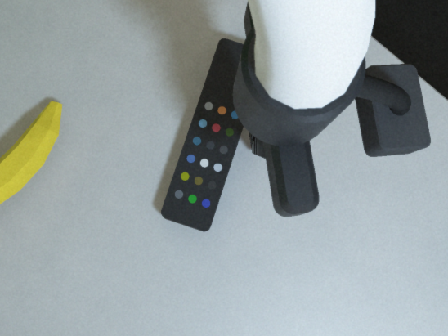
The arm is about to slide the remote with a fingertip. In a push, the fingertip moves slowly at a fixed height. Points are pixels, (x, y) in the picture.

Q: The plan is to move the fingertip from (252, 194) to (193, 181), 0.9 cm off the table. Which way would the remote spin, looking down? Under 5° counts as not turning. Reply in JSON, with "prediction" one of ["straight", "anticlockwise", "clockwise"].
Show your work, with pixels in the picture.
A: In the picture, it goes mostly left.
The center of mass is at (214, 134).
The push's line passes below the center of mass.
Pushing left, below the center of mass, turns it clockwise.
Answer: {"prediction": "clockwise"}
